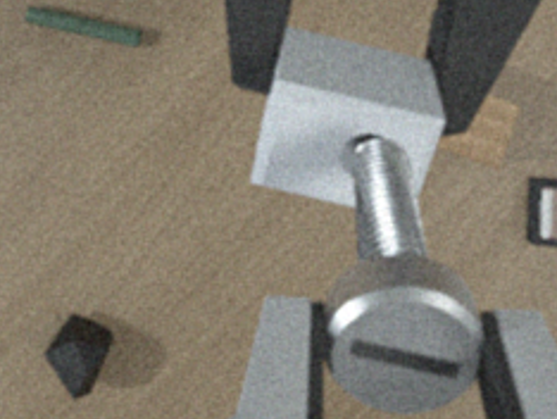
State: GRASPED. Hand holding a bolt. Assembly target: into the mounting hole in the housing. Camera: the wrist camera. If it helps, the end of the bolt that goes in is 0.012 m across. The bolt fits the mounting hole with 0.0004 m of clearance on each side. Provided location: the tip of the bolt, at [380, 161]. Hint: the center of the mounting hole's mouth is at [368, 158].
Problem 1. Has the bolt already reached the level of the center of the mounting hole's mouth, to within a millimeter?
no
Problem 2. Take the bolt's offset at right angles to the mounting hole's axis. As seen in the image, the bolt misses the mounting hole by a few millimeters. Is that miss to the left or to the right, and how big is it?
To the right, 2.6 mm
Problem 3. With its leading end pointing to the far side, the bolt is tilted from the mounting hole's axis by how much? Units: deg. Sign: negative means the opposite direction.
1
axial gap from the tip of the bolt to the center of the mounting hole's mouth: 10.3 mm
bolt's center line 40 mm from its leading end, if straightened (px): [394, 311]
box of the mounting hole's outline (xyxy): [339, 133, 397, 182]
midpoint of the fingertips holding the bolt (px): [399, 331]
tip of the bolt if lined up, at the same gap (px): [370, 186]
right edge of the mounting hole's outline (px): [397, 156]
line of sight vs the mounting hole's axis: 34°
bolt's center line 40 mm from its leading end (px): [398, 307]
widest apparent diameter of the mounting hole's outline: 58 px
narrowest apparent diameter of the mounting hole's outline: 49 px
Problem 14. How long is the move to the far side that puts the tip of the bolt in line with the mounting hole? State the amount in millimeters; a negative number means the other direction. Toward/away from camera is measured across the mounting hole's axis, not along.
6.0
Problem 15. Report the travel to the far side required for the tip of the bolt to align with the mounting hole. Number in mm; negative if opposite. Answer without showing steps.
6.0
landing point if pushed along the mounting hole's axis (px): [378, 134]
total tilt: 1°
